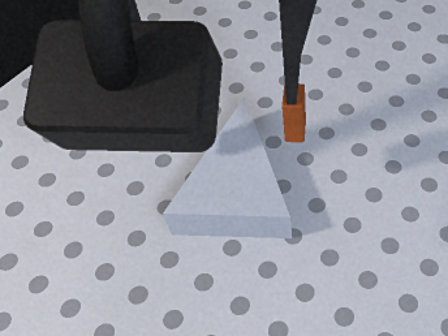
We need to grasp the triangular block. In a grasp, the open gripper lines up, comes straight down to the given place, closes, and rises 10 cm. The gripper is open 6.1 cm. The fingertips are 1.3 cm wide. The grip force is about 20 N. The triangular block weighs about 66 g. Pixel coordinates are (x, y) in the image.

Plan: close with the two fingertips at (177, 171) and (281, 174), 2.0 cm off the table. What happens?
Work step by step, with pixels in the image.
Way in: clear.
The fingers overlap it by 0.4 cm from their tips.
Width at the pads: 4.9 cm
Once gripped, the pads press on it about 20° from head-on.
Weight: about 66 g
Center of mass: (235, 183), 0.2 cm horizontally from the middle of where it's gripped
The pads can hold that.
Answer: It's held firmly, and lifts cleanly.
